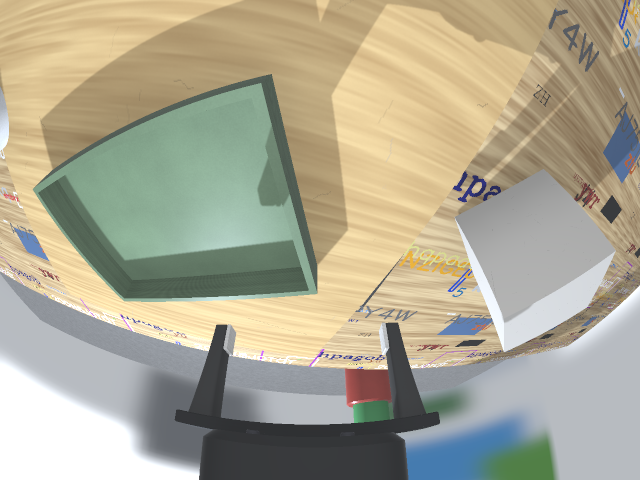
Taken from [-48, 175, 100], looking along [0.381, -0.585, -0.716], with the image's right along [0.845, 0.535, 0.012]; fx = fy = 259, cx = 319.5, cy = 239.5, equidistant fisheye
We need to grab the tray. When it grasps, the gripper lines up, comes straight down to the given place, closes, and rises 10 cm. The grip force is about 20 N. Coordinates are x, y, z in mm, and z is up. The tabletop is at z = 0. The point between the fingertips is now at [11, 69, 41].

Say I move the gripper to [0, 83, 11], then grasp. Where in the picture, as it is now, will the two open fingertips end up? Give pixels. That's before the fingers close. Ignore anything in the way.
[232, 264] and [374, 261]

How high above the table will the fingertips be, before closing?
11 mm

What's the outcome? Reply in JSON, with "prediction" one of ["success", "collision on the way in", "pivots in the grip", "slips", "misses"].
{"prediction": "success"}
